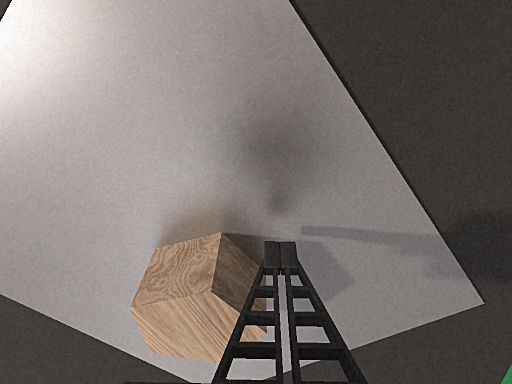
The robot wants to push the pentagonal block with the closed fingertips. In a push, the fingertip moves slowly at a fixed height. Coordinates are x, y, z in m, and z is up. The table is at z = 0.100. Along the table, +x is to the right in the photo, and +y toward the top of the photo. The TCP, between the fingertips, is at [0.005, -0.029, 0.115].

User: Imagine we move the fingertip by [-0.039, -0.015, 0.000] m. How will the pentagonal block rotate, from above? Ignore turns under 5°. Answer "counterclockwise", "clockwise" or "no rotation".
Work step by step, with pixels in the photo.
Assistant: The push goes from [279, 245] to [211, 262].
In the photo, it goes mostly left.
The center of mass is at [203, 299]. Projected to the push's height, it's at [204, 291].
The push's line passes above the center of mass.
Pushing left, above the center of mass, turns it counterclockwise.
Answer: counterclockwise
